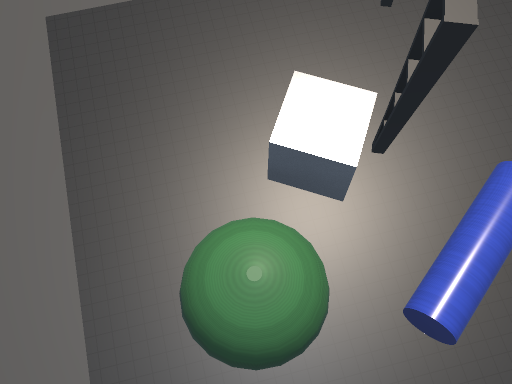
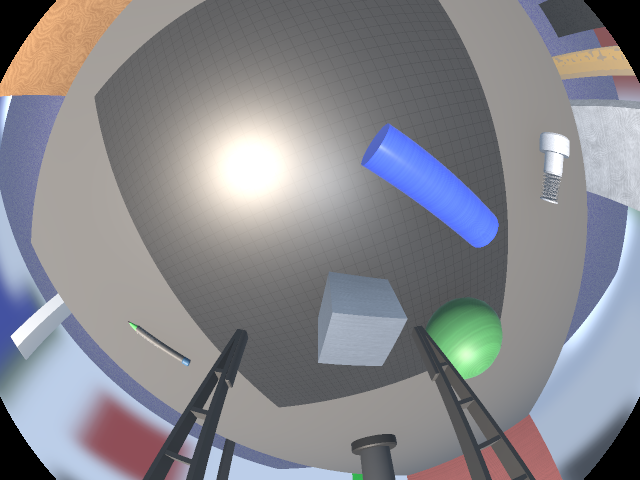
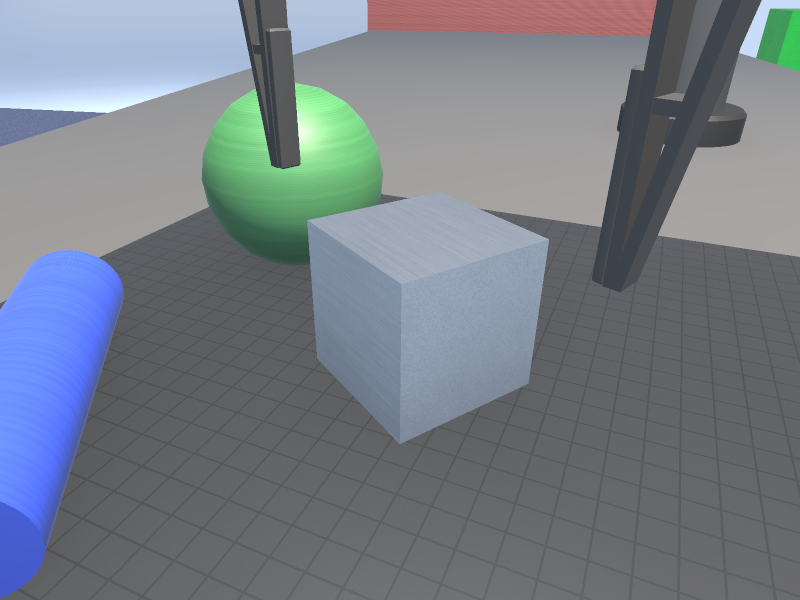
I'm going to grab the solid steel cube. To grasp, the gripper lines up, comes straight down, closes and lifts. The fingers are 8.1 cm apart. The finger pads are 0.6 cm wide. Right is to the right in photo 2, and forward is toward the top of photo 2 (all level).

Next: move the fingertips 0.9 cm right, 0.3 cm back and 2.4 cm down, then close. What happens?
It slips out as the fingers close.
